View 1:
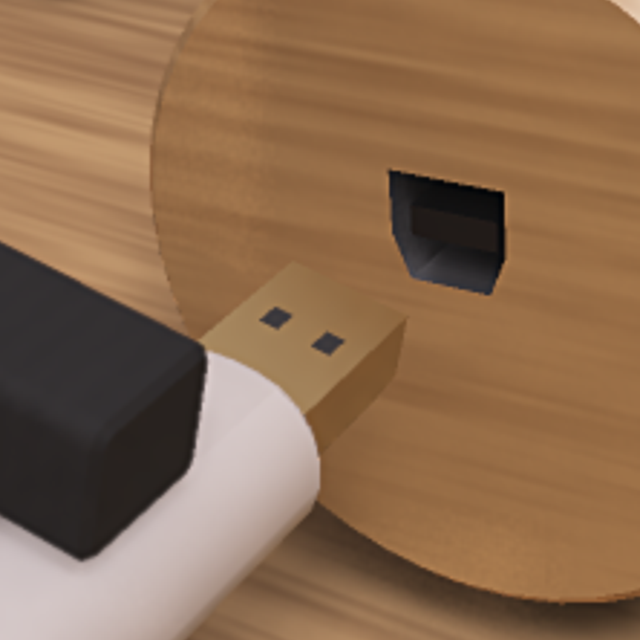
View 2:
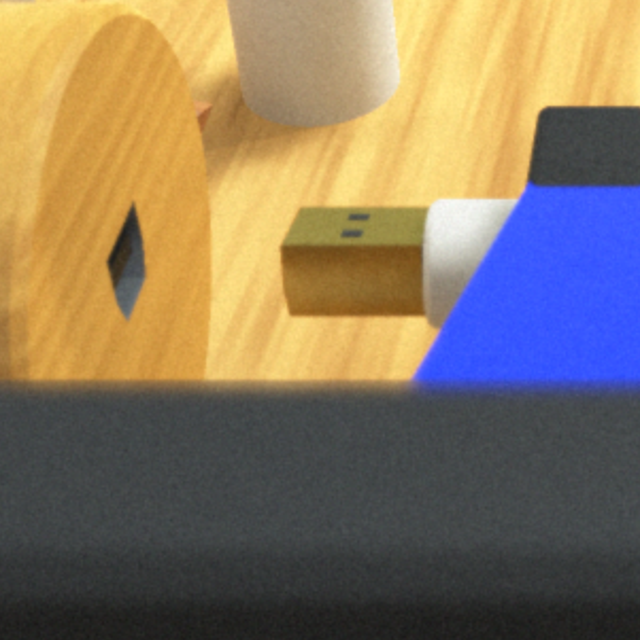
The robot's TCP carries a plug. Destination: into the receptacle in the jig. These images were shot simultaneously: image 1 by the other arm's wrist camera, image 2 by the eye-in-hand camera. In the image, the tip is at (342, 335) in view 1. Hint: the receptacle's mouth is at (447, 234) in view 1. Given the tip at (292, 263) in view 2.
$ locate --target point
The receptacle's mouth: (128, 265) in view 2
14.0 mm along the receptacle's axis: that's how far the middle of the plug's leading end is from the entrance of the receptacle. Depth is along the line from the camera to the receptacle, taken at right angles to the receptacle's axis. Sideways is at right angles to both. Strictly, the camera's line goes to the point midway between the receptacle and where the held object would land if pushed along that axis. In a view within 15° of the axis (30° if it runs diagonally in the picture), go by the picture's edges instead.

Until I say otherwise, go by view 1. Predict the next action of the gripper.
Twist the plug 14° counterclockwise, as seen from its tail end. Then slide it straight in.
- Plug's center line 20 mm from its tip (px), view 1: (151, 511)
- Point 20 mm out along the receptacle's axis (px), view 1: (287, 382)
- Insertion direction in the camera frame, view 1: [0.50, -0.34, 0.80]
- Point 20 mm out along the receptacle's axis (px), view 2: (361, 265)
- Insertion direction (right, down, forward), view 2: [-1.00, 0.00, 0.00]
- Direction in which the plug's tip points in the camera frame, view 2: [-1.00, 0.00, 0.00]
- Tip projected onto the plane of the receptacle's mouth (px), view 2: (129, 263)
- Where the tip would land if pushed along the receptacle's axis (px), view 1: (450, 235)
